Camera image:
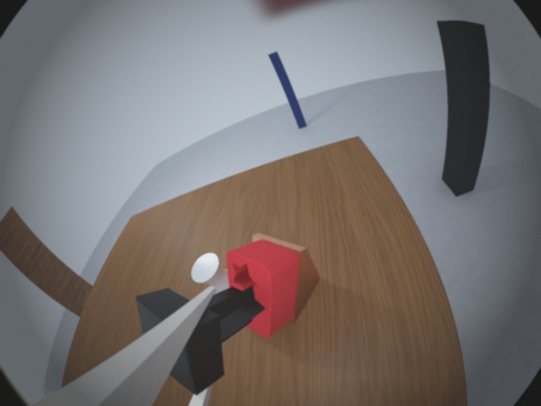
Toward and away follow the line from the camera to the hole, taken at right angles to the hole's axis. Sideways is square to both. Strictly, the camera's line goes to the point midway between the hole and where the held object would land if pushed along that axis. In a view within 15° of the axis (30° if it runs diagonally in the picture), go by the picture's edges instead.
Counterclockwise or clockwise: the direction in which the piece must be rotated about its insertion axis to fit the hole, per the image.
clockwise

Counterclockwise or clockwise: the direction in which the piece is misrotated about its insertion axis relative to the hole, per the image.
counterclockwise

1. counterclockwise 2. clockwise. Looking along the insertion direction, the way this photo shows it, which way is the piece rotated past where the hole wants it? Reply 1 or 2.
1

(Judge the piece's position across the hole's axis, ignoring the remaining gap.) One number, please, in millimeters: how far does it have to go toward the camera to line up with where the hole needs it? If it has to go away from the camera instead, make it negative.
-4.8 mm

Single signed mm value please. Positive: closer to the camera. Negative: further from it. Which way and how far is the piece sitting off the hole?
4.8

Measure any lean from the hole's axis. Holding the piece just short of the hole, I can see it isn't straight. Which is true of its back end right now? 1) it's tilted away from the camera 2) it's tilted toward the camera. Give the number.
2

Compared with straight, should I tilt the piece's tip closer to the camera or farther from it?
Closer to the camera.

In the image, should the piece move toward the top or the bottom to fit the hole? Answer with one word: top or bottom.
top

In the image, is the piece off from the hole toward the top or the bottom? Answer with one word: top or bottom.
bottom
